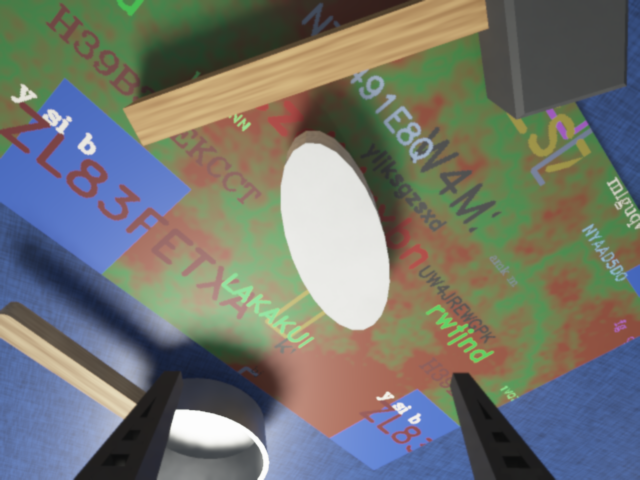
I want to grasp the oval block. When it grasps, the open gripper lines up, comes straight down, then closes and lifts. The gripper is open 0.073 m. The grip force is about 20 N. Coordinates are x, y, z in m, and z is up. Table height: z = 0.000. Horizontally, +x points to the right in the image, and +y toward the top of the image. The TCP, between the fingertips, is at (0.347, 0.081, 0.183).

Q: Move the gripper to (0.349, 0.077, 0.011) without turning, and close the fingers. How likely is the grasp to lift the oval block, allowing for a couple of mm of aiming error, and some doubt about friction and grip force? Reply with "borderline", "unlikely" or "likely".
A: borderline
